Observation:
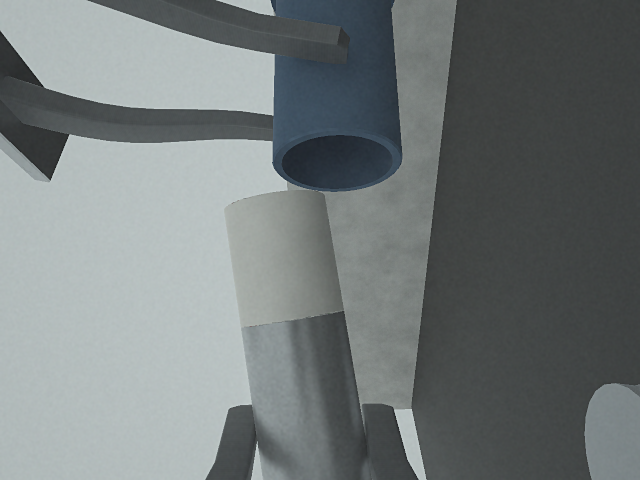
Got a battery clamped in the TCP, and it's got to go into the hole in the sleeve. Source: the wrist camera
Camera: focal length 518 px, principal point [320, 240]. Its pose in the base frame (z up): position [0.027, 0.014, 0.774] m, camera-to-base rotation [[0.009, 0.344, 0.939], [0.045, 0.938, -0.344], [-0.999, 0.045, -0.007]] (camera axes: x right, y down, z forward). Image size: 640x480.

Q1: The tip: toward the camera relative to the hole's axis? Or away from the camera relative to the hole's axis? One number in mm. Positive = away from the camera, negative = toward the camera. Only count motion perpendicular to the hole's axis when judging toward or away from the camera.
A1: -0.6
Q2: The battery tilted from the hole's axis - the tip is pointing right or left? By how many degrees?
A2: Left, 9°
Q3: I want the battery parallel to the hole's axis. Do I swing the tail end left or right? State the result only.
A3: Left
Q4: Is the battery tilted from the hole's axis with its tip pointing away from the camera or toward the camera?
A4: Toward
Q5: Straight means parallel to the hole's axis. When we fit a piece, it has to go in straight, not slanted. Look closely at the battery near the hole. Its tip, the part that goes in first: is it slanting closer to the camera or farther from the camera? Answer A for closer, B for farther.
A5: A
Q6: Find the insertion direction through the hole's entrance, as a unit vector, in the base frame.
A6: [0.00, -1.00, -0.03]
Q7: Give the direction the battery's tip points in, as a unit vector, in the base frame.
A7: [-0.23, -0.97, 0.12]
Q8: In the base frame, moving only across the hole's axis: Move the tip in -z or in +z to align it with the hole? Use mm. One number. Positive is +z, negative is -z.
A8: -13.2
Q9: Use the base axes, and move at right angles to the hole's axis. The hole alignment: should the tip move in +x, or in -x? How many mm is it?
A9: +x, 1.1 mm
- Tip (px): [274, 202]
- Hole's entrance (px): [337, 164]
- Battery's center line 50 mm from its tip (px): [313, 450]
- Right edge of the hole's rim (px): [392, 164]
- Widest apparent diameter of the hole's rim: 111 px
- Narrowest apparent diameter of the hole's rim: 53 px
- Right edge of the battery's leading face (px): [324, 194]
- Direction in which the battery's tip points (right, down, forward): [-0.16, -0.98, 0.12]
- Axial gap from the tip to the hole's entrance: 9.1 mm
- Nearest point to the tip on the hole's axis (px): [338, 203]
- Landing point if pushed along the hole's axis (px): [275, 163]
